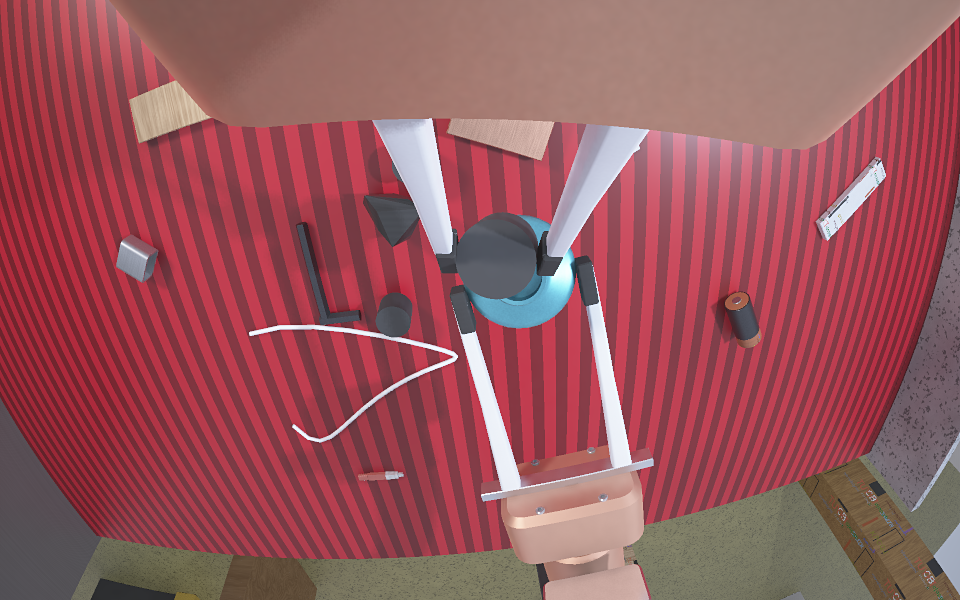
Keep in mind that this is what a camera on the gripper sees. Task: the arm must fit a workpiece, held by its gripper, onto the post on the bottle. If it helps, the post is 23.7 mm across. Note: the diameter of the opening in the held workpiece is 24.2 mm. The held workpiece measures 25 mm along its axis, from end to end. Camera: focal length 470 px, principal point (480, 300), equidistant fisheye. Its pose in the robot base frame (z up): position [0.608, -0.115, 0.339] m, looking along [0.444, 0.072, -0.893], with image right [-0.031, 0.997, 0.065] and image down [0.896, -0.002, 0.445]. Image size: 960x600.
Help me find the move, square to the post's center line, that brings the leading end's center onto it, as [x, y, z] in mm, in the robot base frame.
[11.2, 5.7, 4.4]
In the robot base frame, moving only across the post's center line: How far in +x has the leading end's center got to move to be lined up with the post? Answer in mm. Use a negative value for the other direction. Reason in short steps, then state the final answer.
Move right ≈ 5.7 mm, along [-0.06, 0.98, 0.17]
Move down in the image ≈ 12.1 mm, along [0.96, 0.01, 0.28]
x: 5.7 × -0.06 + 12.1 × 0.96 = 11.3 mm
=> 11.3
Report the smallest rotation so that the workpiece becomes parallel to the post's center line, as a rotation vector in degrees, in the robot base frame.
[-2, -6, -2]
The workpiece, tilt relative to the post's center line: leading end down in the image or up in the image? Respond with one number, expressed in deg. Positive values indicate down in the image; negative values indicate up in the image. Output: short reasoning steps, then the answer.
Leading end at (503, 247)
20 mm back along its center line: (497, 257)
If it were straight, that would be at (499, 250)
The difference has a component of 6.3 px down in the image
At about 2.92 px/mm, that's 6.3 / 2.92 = 2.2 mm
Its tail end leans asin(2.2 / 20) = 6° that way, so its leading end points up in the image
=> -6
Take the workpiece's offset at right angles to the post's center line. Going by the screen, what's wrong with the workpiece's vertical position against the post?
It's high
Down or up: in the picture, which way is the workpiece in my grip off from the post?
up
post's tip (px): (517, 277)
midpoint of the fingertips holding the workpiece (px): (498, 261)
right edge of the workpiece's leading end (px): (538, 248)
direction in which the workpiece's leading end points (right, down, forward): [0.15, -0.28, 0.95]
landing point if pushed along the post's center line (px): (503, 246)
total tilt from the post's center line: 7 deg
